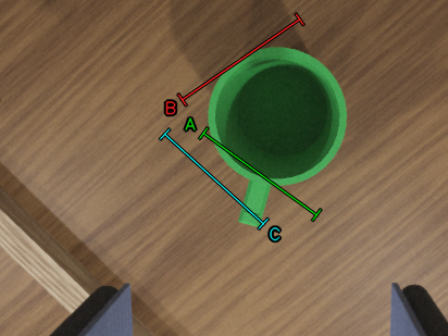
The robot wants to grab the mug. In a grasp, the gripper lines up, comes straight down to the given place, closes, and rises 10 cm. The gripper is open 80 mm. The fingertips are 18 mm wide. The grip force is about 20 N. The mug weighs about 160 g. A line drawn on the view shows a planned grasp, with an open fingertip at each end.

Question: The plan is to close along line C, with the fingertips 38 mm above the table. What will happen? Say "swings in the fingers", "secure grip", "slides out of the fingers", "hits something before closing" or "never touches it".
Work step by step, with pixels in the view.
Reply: Open fingertips: (164, 134) and (263, 223)
Way in: clear.
The fingers overlap it by 26 mm from their tips.
Width at the pads: 13 mm
Once gripped, the pads press on it head-on.
Weight: about 160 g
Center of mass: (278, 123), 52 mm horizontally from the middle of where it's gripped
The pads can hold that.
Answer: secure grip
